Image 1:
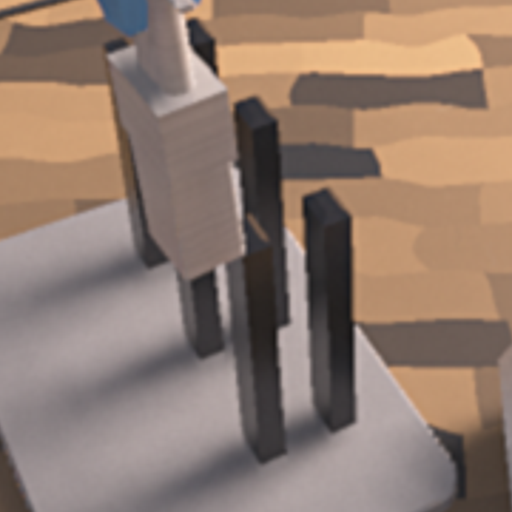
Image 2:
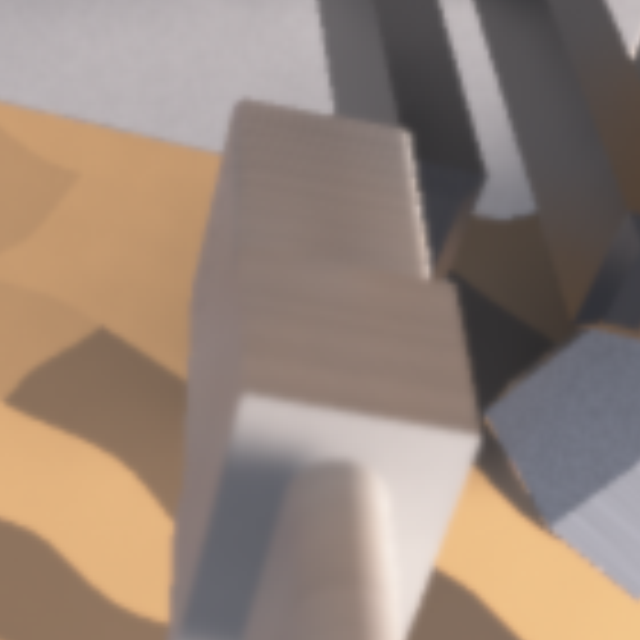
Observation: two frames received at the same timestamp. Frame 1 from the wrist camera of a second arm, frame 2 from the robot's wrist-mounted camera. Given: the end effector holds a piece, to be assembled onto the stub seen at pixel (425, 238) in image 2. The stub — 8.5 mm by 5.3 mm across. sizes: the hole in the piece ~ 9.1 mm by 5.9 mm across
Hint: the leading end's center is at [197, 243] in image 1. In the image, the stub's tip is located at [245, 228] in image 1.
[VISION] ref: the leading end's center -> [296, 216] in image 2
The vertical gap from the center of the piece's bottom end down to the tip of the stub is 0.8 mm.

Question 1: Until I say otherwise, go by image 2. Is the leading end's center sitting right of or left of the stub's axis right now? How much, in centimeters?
0.74 cm left
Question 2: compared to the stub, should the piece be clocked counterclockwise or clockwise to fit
clockwise
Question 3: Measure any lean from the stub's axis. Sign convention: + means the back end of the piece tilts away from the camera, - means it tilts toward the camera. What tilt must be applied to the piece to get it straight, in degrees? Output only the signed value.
+2
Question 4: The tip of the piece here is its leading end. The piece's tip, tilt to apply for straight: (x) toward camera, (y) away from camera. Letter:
x
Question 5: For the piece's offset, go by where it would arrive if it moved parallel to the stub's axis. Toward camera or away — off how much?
3.7 mm toward the camera.
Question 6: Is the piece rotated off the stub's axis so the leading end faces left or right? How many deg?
2° right
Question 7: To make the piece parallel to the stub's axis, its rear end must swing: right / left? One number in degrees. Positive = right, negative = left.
2
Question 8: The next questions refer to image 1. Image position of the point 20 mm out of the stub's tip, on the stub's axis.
[237, 132]
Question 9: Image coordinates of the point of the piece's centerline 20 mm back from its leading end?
[179, 145]
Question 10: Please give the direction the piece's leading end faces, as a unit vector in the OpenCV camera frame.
[0.03, 0.79, 0.62]
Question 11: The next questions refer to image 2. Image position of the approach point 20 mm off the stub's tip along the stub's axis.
[466, 434]
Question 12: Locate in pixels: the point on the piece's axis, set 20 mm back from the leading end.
[305, 403]
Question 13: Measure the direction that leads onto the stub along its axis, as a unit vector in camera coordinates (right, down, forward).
[0.00, -0.69, 0.73]
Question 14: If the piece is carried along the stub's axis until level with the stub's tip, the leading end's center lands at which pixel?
[295, 210]
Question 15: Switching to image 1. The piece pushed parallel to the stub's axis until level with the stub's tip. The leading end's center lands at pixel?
[197, 246]
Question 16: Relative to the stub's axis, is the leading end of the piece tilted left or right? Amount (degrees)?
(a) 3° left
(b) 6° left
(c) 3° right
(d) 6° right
c
